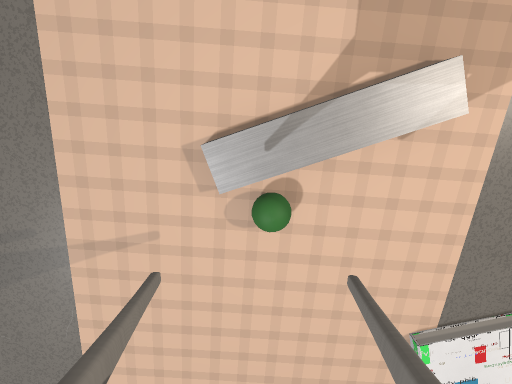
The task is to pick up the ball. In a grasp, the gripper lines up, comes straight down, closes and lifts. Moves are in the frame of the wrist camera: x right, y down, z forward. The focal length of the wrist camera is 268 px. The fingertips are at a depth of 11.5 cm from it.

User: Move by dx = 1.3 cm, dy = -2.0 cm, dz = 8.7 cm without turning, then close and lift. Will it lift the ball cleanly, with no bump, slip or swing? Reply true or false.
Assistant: true

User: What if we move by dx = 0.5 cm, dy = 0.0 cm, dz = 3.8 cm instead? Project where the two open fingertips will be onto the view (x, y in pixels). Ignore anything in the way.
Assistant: (192, 255) and (332, 258)

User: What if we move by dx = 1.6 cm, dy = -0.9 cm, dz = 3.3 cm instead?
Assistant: (210, 241) and (355, 244)

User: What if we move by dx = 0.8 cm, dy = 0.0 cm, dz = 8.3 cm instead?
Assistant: (212, 241) and (320, 243)

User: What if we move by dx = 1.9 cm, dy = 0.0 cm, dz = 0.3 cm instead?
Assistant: (205, 275) and (388, 278)
